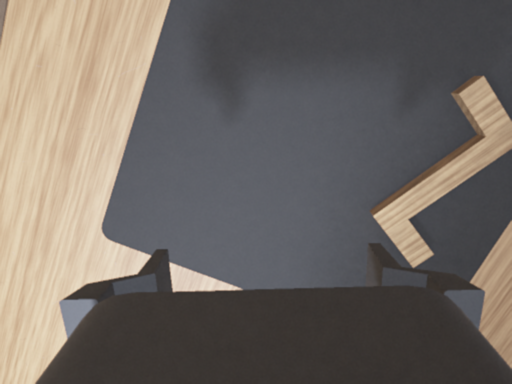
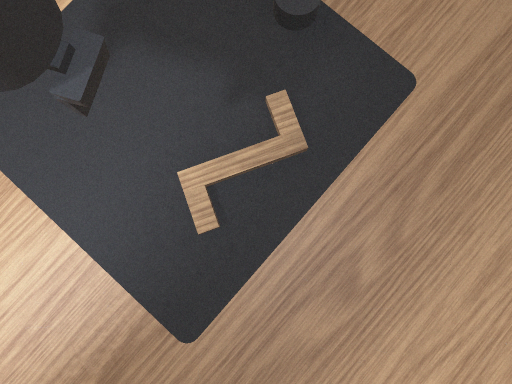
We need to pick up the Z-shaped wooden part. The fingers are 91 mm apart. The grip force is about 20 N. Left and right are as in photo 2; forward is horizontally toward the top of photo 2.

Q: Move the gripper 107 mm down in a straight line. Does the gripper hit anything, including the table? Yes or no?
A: No
